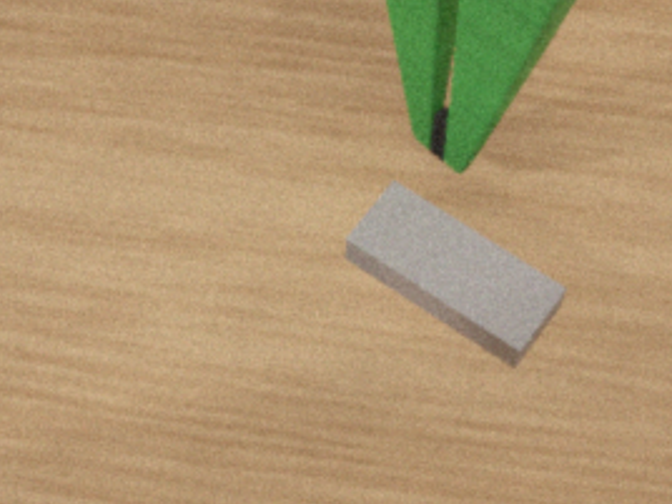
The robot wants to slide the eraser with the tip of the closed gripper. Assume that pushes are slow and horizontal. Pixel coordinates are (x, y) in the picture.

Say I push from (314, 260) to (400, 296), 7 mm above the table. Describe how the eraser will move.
It slides along with almost no turn.
